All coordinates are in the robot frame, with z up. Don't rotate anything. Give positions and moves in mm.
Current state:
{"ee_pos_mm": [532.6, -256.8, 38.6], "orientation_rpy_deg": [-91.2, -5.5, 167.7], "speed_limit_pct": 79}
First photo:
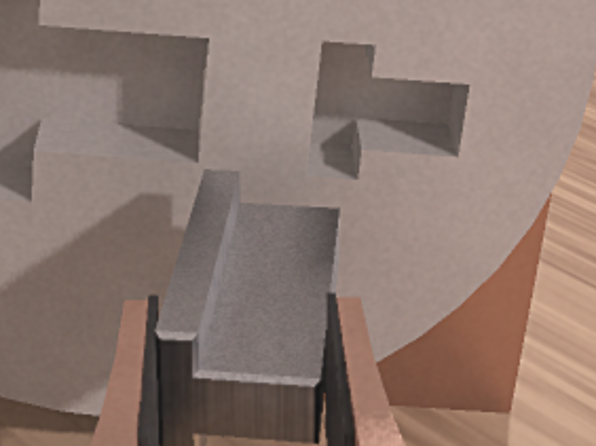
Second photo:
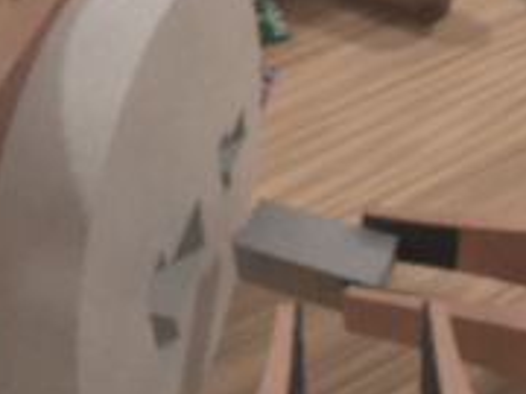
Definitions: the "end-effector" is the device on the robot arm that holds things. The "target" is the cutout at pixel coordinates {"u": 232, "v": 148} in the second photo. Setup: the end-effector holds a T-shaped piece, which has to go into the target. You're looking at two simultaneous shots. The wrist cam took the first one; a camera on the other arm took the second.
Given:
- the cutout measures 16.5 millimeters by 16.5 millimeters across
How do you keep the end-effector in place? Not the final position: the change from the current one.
[0.0, 0.0, 0.0]

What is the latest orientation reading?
[-91.2, -5.5, 167.7]
